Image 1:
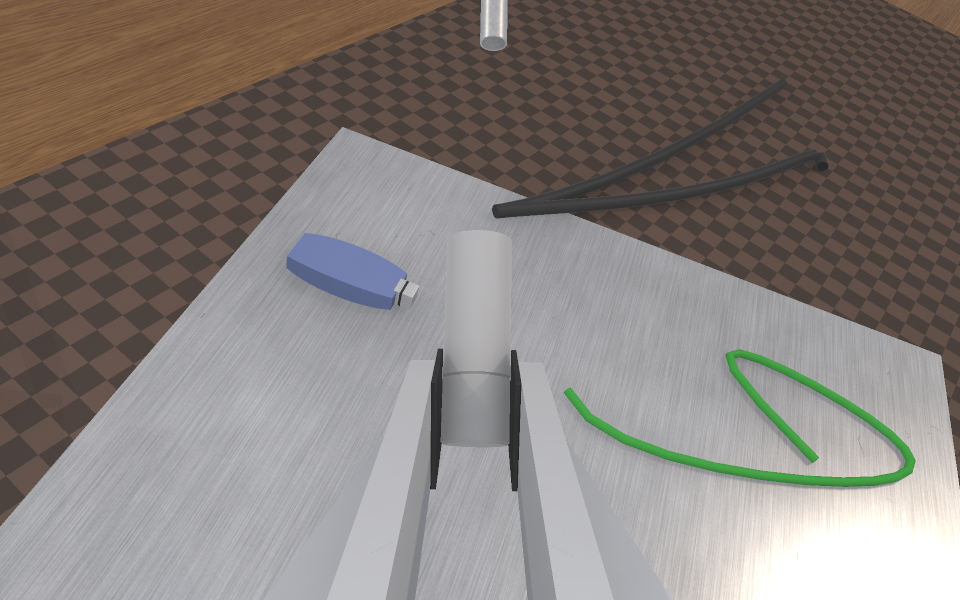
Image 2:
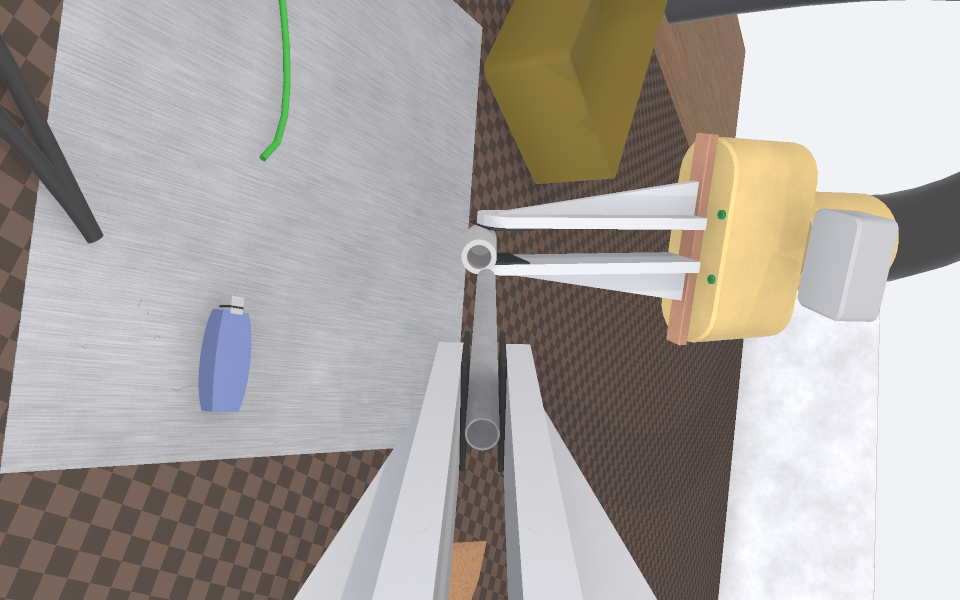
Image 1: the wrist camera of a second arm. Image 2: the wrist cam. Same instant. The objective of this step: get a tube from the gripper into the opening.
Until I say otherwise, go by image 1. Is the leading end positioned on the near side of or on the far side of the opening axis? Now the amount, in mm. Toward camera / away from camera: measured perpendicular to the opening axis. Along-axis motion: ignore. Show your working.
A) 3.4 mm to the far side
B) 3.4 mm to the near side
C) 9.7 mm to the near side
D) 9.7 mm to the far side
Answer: Leading end at (493, 43), opening at (479, 241)
Gap along the axis ≈ 48.6 mm
Pushed straight in, it lands at (489, 236)
Its miss has a component of 5.0 px to the near side
Scale that way ≈ 1.47 px/mm
Offset = 5.0 / 1.47 = 3.4 mm
=> B

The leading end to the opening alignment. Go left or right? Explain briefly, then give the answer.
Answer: Leading end at (493, 43), opening at (479, 241)
Gap along the axis ≈ 48.6 mm
Pushed straight in, it lands at (489, 236)
Its miss has a component of 10.2 px right
Scale that way ≈ 4.45 px/mm
Offset = 10.2 / 4.45 = 2.3 mm
=> left
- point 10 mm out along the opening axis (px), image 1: (480, 199)
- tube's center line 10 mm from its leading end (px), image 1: (494, 6)
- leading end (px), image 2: (486, 277)
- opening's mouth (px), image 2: (479, 256)
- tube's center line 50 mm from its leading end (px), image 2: (485, 314)
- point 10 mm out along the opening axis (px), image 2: (478, 261)
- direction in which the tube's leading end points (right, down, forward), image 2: [0.01, -0.24, 0.97]
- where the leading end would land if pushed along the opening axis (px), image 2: (487, 252)

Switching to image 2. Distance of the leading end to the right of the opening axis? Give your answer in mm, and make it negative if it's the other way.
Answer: 3.6

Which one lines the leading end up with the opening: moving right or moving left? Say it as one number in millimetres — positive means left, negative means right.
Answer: 3.6
